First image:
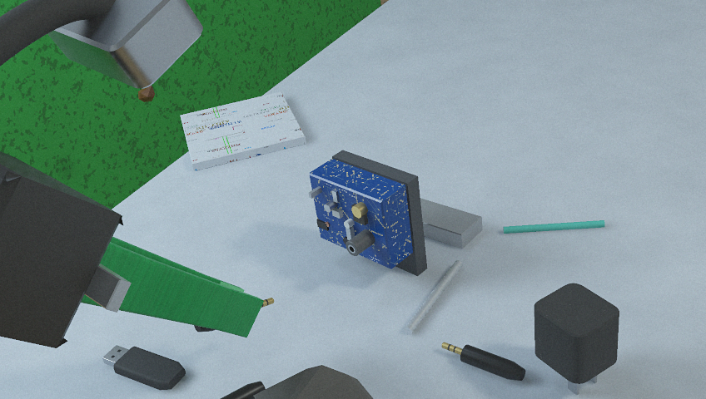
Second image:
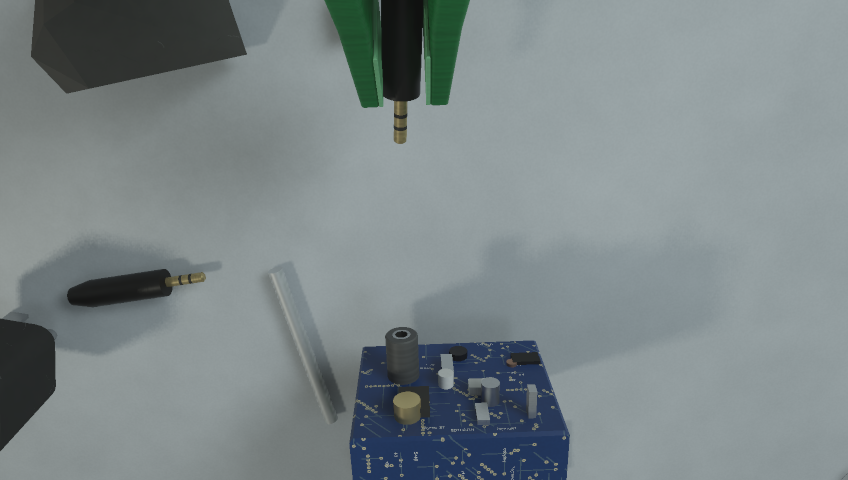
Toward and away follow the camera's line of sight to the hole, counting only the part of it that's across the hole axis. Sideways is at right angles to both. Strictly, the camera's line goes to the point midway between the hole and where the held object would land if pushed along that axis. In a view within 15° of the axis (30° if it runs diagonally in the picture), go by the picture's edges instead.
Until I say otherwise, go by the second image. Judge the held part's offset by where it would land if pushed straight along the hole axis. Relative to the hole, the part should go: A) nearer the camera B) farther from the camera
B
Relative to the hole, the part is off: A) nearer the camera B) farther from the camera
A
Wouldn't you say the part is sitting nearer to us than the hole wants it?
Yes
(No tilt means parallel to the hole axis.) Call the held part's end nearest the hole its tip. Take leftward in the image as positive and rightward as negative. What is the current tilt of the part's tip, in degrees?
3.1°
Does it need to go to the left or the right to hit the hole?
left
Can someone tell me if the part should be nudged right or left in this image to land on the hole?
It should be nudged left.
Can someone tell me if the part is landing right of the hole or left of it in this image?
It's landing right of it.
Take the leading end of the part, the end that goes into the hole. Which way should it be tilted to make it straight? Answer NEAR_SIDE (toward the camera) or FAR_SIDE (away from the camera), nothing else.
NEAR_SIDE
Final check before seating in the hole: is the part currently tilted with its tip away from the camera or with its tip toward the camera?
It is tilted with its tip 16.2° away from the camera.
